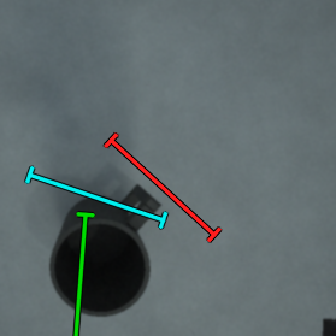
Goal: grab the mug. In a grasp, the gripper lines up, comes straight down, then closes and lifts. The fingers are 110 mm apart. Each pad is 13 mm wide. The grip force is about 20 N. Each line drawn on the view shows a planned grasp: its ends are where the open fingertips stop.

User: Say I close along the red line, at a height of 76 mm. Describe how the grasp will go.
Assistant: The fingers miss it, and close on air.
